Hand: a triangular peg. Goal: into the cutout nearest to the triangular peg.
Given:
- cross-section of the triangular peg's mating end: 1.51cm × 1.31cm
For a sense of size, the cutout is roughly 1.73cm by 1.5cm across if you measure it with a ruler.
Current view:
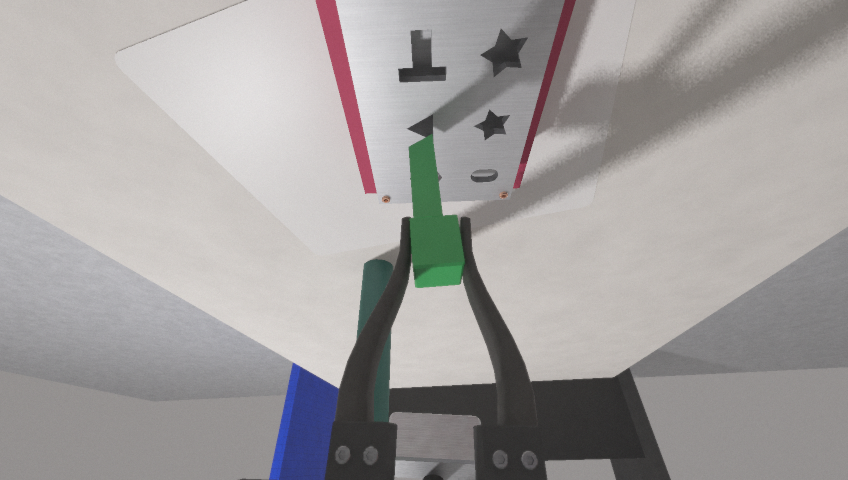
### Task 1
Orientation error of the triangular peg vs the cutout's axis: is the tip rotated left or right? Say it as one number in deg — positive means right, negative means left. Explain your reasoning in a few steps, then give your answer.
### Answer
Tip at [424, 144]
50 mm back along its center line: [432, 218]
If it were straight, that would be at [426, 215]
The difference has a component of 5.4 px right
At about 2.18 px/mm, that's 5.4 / 2.18 = 2.5 mm
Its back end leans asin(2.5 / 50) = 3° that way, so its tip points left
So: -3

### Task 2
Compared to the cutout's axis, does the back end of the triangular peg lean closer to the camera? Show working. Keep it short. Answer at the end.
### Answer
Tip at [424, 144]
50 mm back along its center line: [432, 218]
If it were straight, that would be at [426, 215]
The difference has a component of 3.5 px farther from the camera
At about 1.38 px/mm, that's 3.5 / 1.38 = 2.5 mm
Its back end leans asin(2.5 / 50) = 3° that way, so its tip points closer to the camera
So: no

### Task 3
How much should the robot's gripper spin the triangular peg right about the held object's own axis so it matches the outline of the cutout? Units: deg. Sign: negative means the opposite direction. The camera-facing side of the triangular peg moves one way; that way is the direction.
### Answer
0

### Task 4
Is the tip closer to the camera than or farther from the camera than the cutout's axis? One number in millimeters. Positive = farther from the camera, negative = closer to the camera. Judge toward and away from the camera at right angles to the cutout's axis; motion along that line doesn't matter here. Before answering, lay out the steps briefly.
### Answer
Tip at [424, 144], cutout at [424, 128]
Gap along the axis ≈ 11.3 mm
Pushed straight in, it lands at [423, 131]
Its miss has a component of 3.6 px farther from the camera
Scale that way ≈ 1.52 px/mm
Offset = 3.6 / 1.52 = 2.4 mm
So: 2.4
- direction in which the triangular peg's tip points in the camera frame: [-0.07, -0.84, 0.53]
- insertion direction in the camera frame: [-0.02, -0.82, 0.58]
